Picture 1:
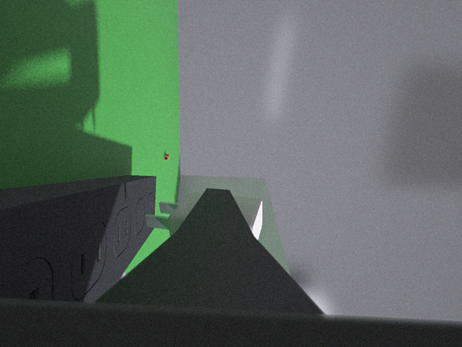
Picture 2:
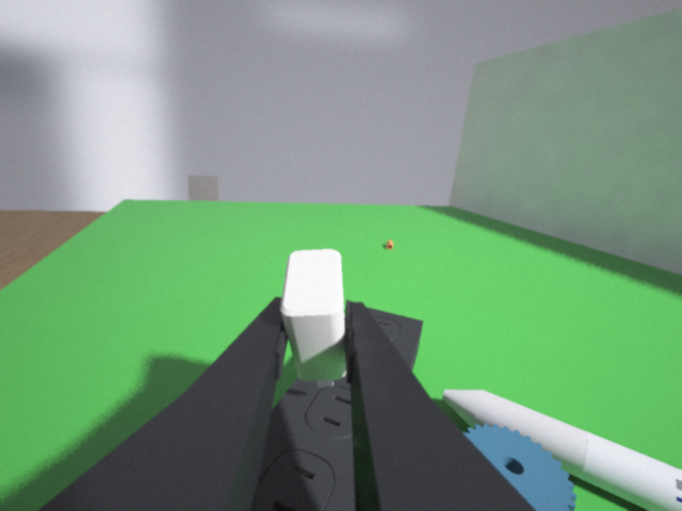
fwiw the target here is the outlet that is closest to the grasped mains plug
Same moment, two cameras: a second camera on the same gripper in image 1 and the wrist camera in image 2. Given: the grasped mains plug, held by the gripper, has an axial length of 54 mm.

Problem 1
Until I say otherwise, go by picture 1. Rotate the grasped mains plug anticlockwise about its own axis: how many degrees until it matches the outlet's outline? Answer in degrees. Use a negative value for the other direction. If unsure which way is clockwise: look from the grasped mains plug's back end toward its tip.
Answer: -23
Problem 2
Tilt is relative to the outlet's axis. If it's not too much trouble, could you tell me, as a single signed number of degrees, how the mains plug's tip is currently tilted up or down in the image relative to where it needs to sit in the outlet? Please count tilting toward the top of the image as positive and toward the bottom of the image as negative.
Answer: +6°
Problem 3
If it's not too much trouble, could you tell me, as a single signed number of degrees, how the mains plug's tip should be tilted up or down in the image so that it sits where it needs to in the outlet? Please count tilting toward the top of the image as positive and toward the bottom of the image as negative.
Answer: -6°
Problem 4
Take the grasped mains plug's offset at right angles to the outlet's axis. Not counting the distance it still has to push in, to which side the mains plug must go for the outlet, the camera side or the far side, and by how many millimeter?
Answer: To the camera side, 2.3 mm.
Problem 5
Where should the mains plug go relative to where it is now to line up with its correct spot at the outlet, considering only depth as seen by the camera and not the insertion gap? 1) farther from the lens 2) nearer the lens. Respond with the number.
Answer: 2
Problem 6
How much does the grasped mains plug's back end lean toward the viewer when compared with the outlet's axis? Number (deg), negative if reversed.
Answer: 23
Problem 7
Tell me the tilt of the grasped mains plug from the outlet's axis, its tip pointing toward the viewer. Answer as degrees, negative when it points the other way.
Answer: -23
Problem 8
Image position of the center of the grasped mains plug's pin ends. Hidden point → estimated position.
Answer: (153, 213)
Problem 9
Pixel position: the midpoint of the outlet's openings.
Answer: (123, 230)
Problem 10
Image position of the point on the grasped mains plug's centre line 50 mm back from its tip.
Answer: (249, 225)
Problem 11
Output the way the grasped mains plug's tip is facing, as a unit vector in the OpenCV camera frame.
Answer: [-0.96, -0.07, 0.27]
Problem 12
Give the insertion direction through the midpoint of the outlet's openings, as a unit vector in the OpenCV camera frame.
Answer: [-0.99, -0.04, -0.14]
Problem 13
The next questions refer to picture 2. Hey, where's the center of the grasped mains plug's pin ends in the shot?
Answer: (325, 370)
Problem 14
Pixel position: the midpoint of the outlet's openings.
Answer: (336, 409)
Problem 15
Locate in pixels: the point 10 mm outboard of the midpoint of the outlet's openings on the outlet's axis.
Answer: (338, 389)
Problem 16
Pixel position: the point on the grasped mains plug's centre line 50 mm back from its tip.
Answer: (313, 286)
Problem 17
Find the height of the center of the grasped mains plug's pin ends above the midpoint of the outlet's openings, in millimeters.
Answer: 13.2 mm
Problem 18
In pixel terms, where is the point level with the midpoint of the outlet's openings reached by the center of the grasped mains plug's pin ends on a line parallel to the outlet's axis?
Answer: (323, 396)
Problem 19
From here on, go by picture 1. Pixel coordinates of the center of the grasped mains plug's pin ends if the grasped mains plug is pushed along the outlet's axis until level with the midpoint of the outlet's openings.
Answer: (126, 212)
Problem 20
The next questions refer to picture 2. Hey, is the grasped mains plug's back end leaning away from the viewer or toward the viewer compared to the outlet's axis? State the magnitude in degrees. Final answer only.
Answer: Toward, 23°
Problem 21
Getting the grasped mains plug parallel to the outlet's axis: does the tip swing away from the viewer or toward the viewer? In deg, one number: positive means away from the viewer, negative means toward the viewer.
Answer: -23
